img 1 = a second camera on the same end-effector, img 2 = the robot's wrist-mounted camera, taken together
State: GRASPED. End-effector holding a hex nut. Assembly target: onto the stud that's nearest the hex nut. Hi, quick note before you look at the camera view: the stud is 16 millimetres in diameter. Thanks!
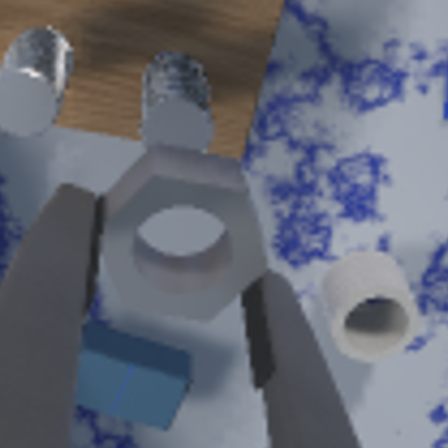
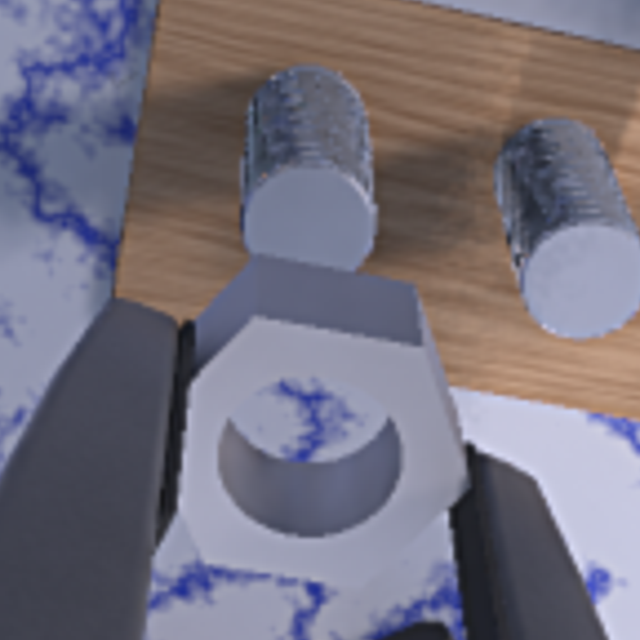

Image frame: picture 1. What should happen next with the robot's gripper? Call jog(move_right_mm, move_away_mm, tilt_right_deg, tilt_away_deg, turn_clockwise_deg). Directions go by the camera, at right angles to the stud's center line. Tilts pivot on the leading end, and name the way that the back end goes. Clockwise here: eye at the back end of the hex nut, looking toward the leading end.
jog(0.1, -0.1, 0, 0, 0)
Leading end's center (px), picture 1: [181, 214]
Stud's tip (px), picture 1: [177, 132]
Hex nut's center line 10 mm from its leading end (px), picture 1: [182, 241]
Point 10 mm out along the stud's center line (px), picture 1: [178, 150]
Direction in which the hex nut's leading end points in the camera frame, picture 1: [-0.07, -0.53, 0.85]
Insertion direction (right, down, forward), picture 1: [-0.07, -0.52, 0.85]
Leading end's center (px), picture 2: [309, 388]
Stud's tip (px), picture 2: [308, 227]
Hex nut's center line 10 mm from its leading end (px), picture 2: [310, 439]
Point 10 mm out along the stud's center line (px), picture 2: [308, 263]
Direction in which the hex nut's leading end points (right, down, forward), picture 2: [-0.07, -0.53, 0.85]
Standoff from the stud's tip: 39.1 mm
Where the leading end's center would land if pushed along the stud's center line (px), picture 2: [308, 226]
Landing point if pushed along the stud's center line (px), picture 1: [176, 132]
